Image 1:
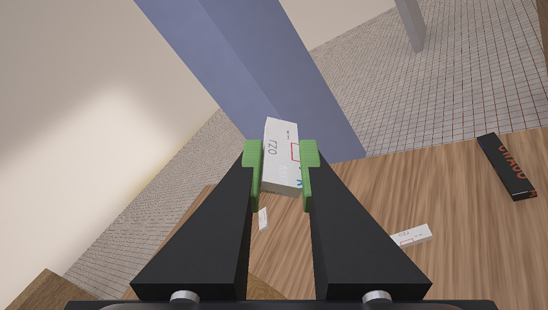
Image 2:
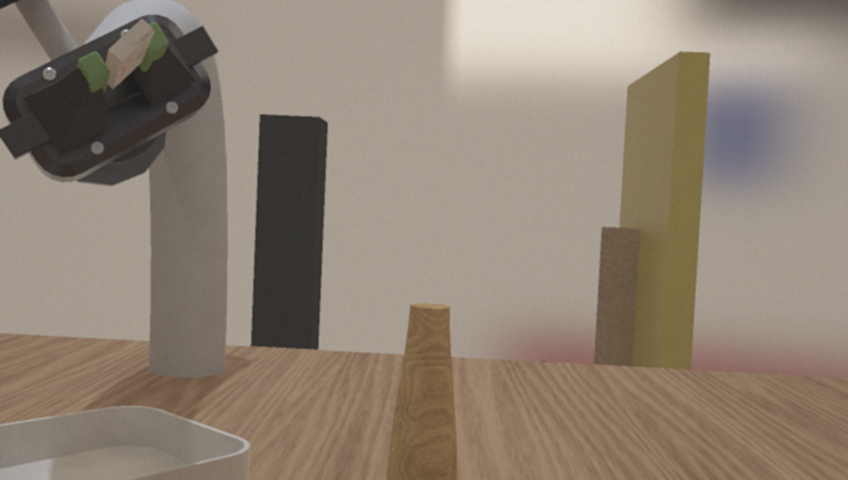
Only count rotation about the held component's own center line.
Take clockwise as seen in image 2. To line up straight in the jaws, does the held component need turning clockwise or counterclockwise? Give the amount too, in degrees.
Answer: 15 degrees clockwise

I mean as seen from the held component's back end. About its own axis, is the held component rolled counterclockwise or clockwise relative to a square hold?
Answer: clockwise

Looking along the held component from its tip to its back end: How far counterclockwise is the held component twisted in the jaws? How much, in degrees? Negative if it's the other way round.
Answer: 15
